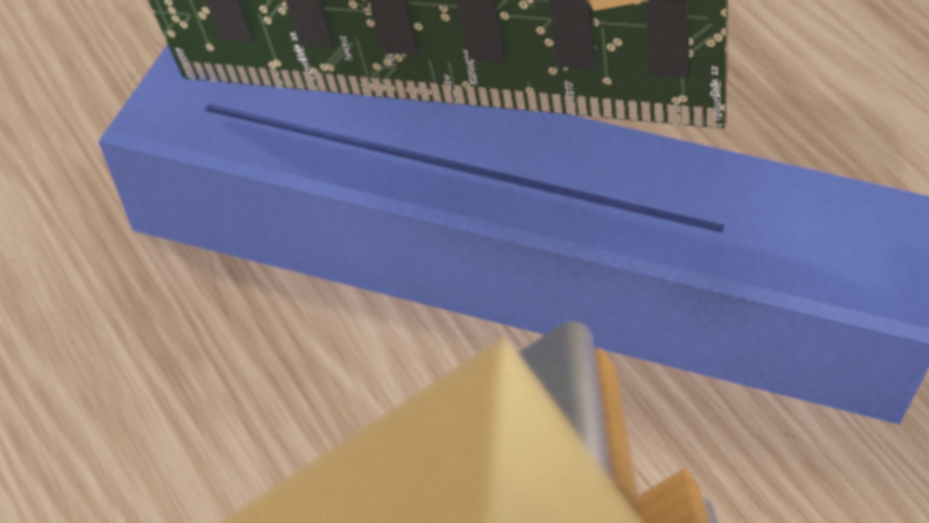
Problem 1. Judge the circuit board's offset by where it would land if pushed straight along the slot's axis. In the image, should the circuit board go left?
No

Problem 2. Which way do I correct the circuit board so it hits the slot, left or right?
right

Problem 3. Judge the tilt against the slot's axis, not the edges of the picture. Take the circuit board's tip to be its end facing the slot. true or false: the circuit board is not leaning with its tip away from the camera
true

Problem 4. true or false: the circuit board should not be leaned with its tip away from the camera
false

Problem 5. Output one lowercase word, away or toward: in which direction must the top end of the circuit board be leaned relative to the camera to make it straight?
toward

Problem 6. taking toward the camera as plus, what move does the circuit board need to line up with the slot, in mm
+1.1 mm

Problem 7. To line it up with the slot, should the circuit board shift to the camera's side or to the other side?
the camera's side

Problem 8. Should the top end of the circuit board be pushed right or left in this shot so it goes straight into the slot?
Right.

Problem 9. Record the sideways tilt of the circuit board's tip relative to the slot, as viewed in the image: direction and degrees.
Right, 8°

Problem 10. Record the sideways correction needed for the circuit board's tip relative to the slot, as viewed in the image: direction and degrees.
Left, 8°
